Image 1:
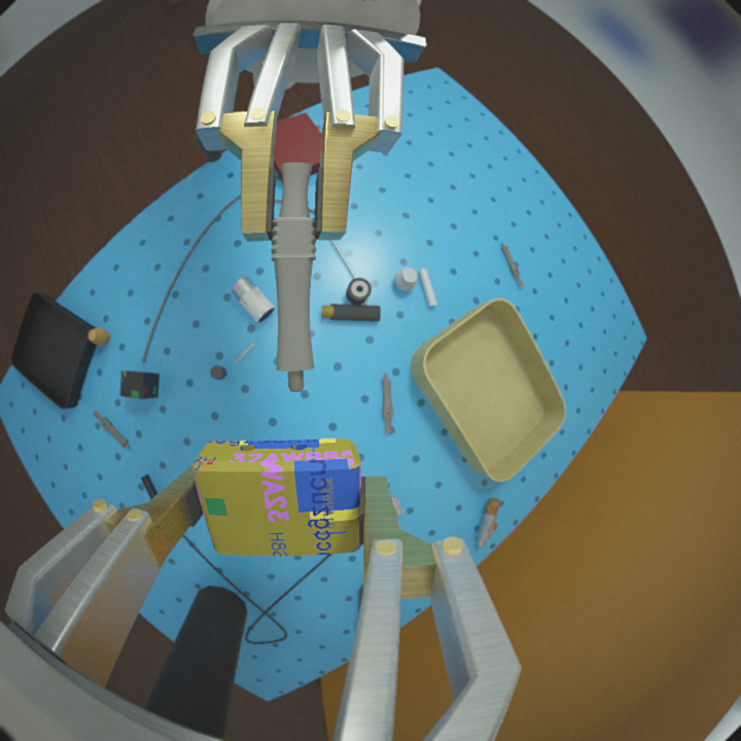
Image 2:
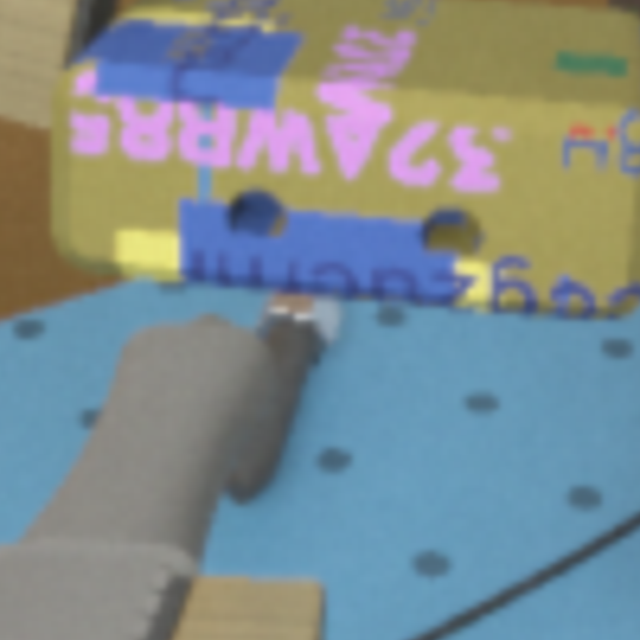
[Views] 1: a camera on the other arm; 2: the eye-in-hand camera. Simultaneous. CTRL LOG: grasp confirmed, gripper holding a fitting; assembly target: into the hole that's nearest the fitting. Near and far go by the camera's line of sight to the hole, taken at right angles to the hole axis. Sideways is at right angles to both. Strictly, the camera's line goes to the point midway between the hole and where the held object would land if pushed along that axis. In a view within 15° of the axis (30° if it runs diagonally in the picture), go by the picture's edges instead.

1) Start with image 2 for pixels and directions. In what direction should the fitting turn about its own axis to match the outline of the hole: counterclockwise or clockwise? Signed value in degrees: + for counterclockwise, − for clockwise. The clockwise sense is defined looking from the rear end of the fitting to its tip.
-7.3
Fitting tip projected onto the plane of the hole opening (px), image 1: x=299, y=442
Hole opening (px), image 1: x=298, y=446

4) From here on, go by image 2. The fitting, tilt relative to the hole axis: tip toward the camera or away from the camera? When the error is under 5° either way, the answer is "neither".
neither
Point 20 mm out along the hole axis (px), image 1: x=295, y=385
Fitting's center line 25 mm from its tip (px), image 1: x=293, y=308
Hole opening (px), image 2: x=256, y=218
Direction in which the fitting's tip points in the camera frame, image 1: [0.00, 0.98, 0.21]
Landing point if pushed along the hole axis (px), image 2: x=254, y=257
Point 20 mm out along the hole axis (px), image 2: x=210, y=308
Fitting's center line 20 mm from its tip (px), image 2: x=161, y=452
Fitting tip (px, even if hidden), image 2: x=215, y=337
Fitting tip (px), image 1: x=296, y=390

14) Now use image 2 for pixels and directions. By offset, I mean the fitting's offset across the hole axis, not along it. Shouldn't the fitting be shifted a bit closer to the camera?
Yes

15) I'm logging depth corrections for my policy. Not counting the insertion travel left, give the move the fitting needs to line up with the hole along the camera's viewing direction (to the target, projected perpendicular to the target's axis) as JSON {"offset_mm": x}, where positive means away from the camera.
{"offset_mm": -3.3}
